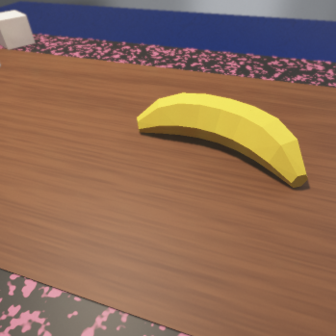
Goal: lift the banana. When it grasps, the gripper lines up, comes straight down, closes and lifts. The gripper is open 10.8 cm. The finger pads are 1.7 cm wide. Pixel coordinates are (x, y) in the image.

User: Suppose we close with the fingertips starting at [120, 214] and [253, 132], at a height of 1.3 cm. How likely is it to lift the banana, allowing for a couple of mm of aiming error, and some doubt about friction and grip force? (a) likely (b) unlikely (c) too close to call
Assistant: b
